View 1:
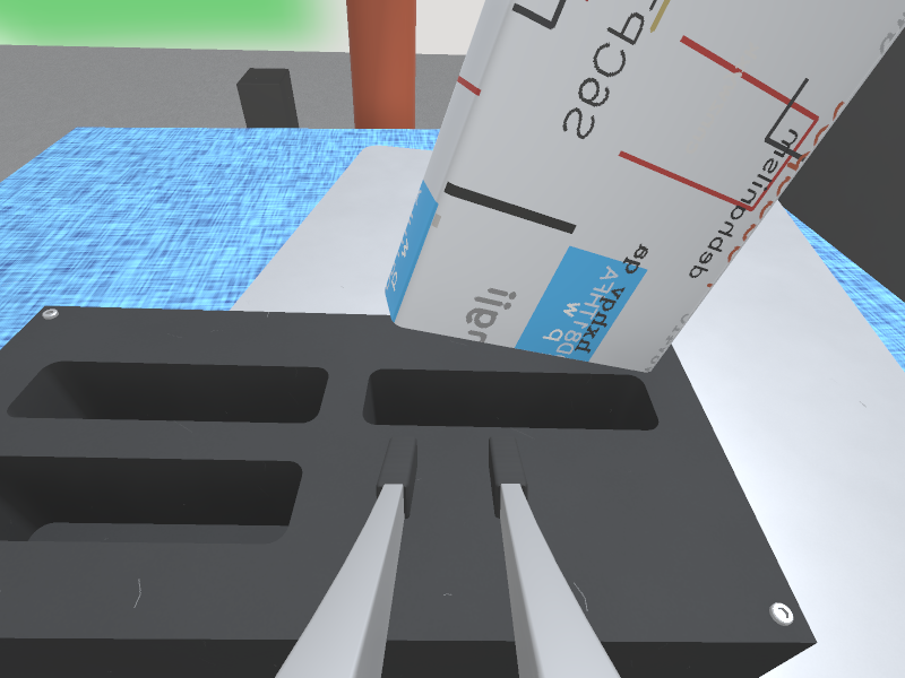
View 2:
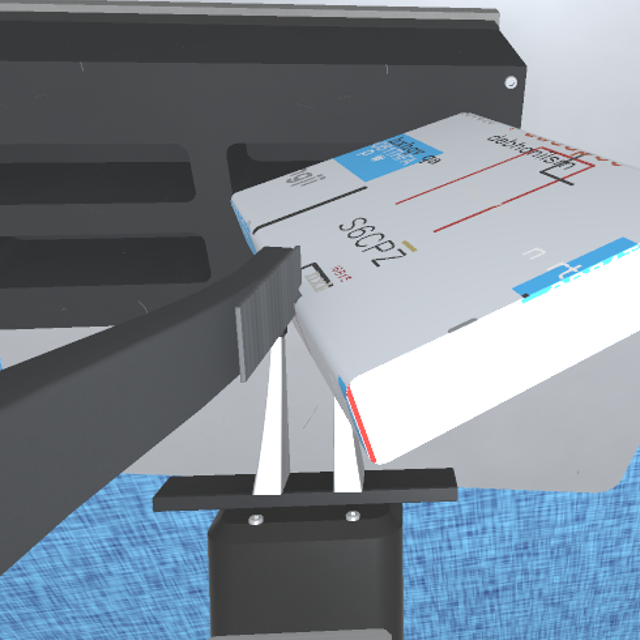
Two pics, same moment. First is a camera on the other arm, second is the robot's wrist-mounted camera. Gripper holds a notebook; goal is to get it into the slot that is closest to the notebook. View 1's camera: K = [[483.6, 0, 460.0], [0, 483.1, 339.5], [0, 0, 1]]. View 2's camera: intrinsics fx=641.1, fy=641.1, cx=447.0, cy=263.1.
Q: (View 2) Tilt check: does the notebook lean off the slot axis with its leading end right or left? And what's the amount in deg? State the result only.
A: left, 19°
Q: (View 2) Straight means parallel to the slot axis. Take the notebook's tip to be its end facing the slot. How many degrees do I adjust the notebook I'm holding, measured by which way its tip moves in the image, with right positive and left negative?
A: 19°
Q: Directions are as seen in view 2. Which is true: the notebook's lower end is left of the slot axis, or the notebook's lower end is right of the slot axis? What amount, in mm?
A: right, 3.3 mm
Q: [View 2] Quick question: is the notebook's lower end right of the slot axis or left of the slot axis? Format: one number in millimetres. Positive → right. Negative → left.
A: 3.3
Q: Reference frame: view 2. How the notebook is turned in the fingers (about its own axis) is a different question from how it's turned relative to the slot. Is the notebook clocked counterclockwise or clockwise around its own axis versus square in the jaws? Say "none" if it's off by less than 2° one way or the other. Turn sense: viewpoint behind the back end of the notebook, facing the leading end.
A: counterclockwise
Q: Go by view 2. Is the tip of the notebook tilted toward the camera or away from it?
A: away
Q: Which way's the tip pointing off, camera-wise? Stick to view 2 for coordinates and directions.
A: Away from the camera.
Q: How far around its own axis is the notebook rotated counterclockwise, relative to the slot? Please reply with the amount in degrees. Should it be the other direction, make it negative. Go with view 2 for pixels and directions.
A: 13
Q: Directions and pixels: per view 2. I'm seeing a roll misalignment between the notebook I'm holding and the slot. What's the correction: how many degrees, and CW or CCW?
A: 13° CW
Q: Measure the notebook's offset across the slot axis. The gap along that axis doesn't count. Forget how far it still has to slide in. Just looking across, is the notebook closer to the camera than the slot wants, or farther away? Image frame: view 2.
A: closer
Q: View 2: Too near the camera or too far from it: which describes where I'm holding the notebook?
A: Too near the camera.
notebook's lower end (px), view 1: (527, 333)
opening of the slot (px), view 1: (509, 398)
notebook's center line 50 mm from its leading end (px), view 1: (614, 173)
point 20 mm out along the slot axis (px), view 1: (517, 352)
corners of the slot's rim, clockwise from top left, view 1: (370, 368), (641, 374), (662, 430), (360, 424)
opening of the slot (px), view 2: (354, 172)
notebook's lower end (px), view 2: (364, 177)
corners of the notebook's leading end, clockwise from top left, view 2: (227, 195), (469, 110), (479, 162), (250, 250)
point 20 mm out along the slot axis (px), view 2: (354, 196)
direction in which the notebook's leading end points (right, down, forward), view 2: [-0.44, -0.35, 0.83]
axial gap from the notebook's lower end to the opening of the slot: 21.0 mm
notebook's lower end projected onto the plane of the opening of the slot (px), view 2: (363, 153)
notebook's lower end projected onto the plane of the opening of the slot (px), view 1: (518, 380)
